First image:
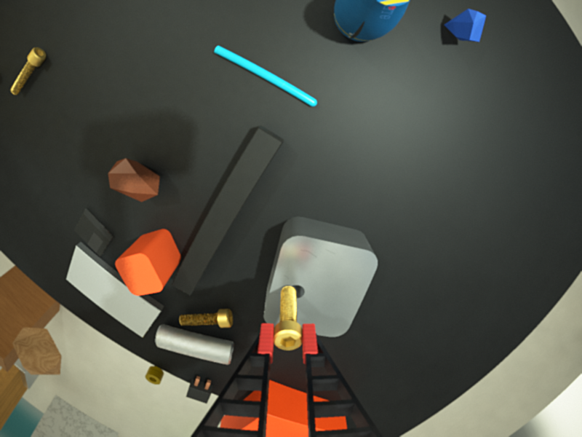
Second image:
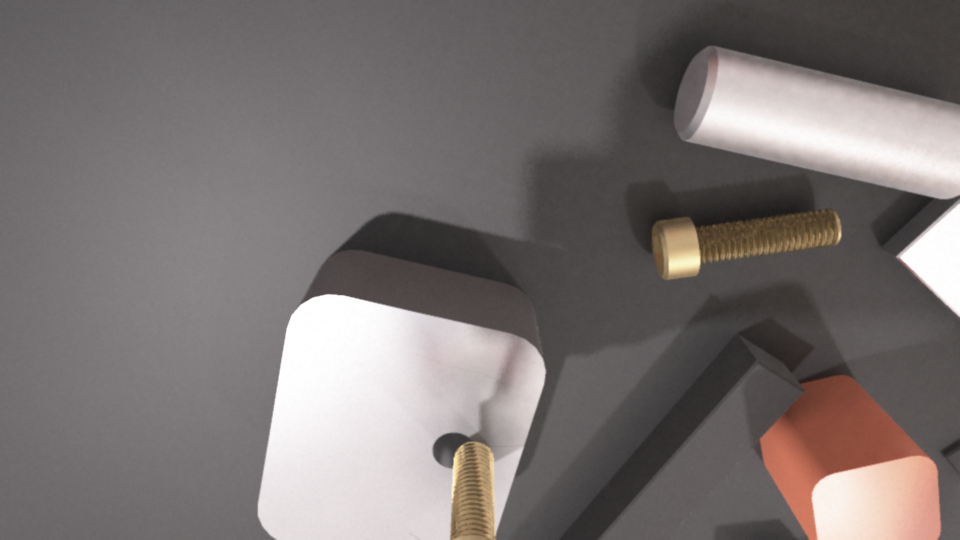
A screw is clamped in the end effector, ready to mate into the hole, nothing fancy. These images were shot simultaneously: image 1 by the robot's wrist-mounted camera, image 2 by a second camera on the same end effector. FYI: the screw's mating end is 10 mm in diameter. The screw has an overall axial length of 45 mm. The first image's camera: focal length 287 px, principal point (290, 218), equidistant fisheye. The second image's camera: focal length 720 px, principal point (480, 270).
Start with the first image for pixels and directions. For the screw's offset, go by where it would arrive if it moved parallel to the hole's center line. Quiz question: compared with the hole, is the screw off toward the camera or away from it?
Toward it

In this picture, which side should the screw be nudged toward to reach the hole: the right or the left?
It should be nudged toward the right.
